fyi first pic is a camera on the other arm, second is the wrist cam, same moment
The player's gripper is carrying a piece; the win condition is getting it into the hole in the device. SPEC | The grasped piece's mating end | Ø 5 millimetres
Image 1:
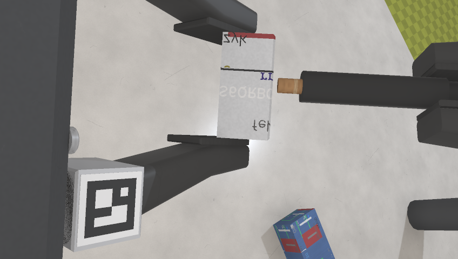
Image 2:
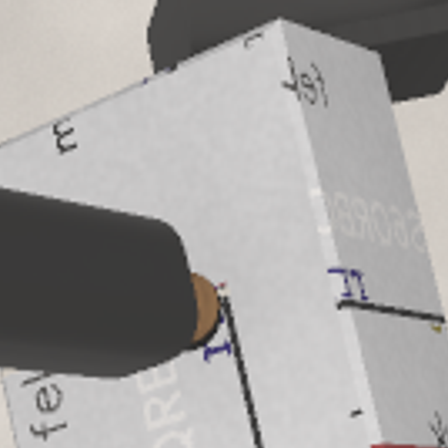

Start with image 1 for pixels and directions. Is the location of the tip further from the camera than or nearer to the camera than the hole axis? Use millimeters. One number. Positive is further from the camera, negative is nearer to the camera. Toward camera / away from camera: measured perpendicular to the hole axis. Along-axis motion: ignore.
-1.3
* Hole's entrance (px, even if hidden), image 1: (270, 86)
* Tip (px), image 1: (277, 85)
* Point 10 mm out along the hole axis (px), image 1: (300, 87)
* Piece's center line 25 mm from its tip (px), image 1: (353, 89)
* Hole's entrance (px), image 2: (188, 313)
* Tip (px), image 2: (188, 307)
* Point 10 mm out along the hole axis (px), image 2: (114, 302)
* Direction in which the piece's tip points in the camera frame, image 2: [0.67, 0.01, 0.74]
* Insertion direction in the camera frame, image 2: [0.67, 0.01, 0.74]
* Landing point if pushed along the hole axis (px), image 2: (205, 310)
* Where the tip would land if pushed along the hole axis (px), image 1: (270, 85)
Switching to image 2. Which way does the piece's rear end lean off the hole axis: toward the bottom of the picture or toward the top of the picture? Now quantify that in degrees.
0 degrees
